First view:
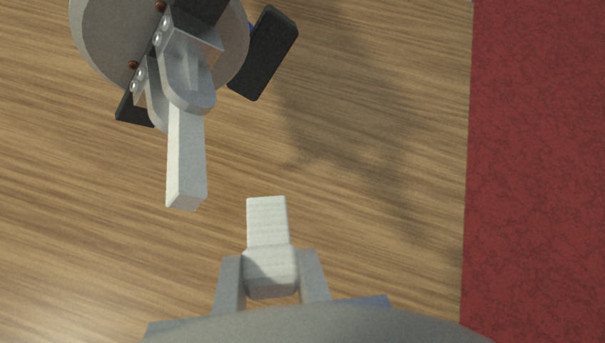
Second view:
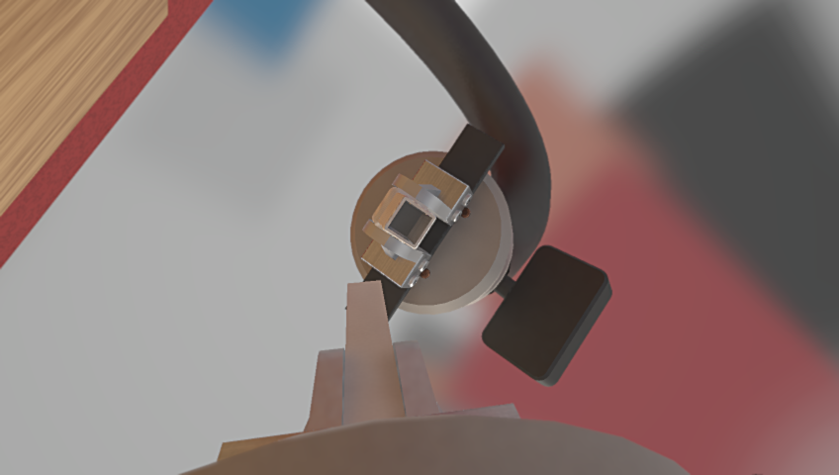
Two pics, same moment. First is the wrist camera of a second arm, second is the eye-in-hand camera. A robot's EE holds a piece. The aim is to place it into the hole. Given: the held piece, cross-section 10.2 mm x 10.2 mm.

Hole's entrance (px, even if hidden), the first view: (266, 206)
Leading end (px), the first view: (186, 203)
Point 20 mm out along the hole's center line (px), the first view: (263, 161)
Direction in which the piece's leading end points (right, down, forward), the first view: [0.22, 0.79, -0.57]
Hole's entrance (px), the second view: (410, 222)
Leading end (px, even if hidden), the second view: (365, 296)
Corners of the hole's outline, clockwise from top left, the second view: (405, 199), (432, 217), (414, 245), (387, 227)
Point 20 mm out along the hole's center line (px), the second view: (422, 232)
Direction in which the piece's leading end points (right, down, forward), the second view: [-0.15, -0.26, 0.95]
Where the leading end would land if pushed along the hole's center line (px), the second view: (364, 293)
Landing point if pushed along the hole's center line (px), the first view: (185, 212)

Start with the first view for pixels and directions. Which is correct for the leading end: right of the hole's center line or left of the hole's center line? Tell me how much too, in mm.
26.6 mm left

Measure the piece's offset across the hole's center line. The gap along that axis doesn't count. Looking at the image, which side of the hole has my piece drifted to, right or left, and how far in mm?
Left, 26.6 mm

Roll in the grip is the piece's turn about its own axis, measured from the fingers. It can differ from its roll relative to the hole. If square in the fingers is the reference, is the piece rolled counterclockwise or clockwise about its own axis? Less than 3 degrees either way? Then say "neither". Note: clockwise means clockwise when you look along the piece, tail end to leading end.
neither

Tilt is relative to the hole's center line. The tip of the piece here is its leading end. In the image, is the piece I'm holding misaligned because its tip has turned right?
Yes

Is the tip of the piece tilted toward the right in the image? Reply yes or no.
yes

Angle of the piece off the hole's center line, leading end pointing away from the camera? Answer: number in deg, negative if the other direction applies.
1

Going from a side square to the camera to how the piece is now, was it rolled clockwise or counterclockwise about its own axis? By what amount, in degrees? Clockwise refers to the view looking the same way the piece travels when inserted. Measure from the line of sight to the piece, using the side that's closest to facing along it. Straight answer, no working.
24 degrees counterclockwise

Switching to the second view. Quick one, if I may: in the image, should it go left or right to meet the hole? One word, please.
right
